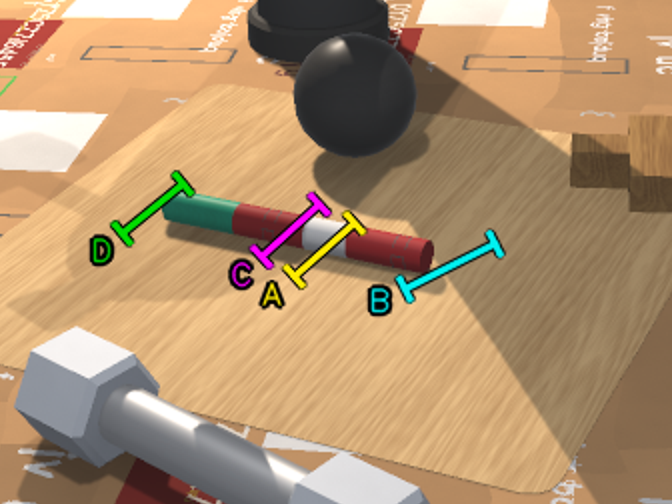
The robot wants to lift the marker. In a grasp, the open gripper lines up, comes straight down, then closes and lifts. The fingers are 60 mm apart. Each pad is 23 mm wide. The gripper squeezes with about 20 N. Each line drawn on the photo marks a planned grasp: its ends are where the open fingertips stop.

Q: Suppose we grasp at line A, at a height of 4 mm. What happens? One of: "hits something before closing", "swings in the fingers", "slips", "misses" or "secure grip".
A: secure grip
